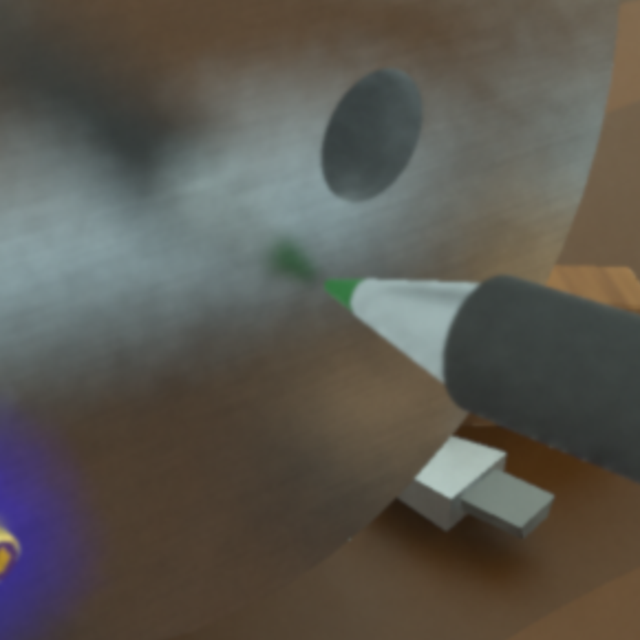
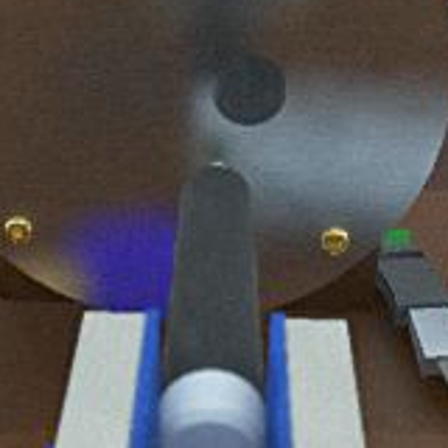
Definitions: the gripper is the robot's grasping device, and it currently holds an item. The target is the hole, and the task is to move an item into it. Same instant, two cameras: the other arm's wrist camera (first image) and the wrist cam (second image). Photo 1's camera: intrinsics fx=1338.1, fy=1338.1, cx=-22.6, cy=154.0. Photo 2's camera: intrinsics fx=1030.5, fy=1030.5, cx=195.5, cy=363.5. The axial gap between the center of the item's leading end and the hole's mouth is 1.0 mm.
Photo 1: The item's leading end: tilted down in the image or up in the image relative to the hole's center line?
Down
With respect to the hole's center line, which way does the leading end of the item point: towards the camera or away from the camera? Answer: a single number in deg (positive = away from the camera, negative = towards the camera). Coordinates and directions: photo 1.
+4
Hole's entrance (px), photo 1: (372, 136)
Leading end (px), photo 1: (328, 285)
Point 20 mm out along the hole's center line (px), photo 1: (541, 204)
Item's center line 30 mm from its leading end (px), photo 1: (590, 379)
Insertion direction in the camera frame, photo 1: [-0.52, -0.32, 0.79]
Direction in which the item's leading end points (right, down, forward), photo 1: [-0.52, -0.18, 0.84]
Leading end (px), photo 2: (217, 163)
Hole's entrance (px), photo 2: (249, 90)
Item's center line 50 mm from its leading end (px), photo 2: (214, 268)
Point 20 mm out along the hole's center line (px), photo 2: (249, 136)
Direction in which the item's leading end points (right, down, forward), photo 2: [0.03, -0.50, 0.87]
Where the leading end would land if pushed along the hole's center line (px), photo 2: (217, 161)
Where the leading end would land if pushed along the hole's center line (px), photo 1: (321, 281)
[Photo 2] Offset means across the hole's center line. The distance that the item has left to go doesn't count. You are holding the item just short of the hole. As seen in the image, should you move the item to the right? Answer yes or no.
Yes
